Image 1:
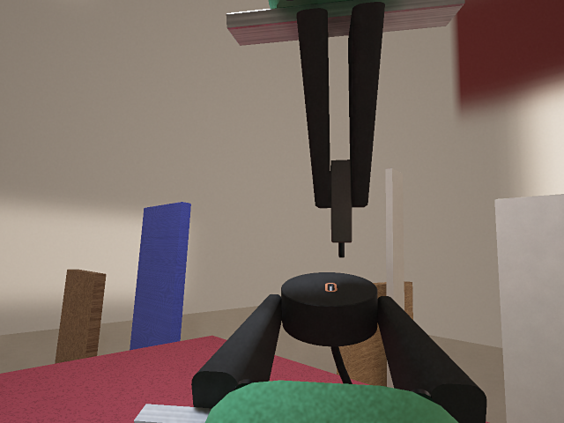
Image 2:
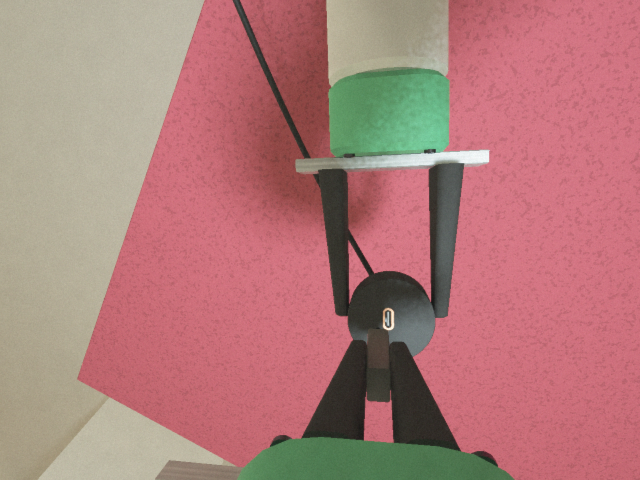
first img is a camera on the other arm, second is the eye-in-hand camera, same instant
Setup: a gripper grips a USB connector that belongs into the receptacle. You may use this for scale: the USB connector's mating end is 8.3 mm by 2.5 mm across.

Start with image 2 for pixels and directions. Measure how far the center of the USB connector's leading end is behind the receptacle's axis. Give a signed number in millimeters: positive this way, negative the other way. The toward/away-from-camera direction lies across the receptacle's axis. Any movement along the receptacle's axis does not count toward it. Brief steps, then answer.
Image 2: tip at (378, 336), receptacle at (388, 319)
Image 1: tip at (341, 255), receptacle at (330, 287)
Let g be the gap along the axis, d the offset away from image 2's camera, and s the offset to the right in image 2
s ≈ -4.9 mm
In image 2 it looks 7.2 mm out along the axis: 0.34 g + 0.94 d + 0.04 s = 7.2
In image 1 it looks 13.4 mm out along the axis: 0.94 g + 0.34 d - 0.01 s = 13.4
Solving: g = 13.1 mm, d = 3.1 mm
Final answer: 3.1
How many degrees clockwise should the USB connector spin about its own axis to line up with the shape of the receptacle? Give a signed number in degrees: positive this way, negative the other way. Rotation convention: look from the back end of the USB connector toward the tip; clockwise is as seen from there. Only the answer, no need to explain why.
-1
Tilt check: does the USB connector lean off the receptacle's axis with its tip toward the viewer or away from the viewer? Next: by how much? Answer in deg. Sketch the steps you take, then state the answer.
Tip at (378, 336)
30 mm back along its center line: (378, 369)
If it were straight, that would be at (378, 369)
The difference has a component of 0.0 px toward the viewer
At about 2.62 px/mm, that's 0.0 / 2.62 = 0.0 mm
Its back end leans asin(0.0 / 30) = 0° that way
Final answer: 0 degrees
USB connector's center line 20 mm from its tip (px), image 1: (340, 209)
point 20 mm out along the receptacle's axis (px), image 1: (330, 241)
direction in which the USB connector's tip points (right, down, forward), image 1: [0.03, 0.99, 0.12]
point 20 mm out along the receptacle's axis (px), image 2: (389, 335)
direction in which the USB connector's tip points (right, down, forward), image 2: [0.15, -0.14, 0.98]
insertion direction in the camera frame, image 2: [0.15, -0.14, 0.98]
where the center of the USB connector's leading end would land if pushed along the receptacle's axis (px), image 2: (378, 325)
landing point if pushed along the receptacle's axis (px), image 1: (341, 284)
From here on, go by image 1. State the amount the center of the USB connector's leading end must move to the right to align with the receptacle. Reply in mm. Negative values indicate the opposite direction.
-4.7
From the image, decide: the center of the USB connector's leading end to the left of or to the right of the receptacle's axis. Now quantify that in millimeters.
4.7 mm right
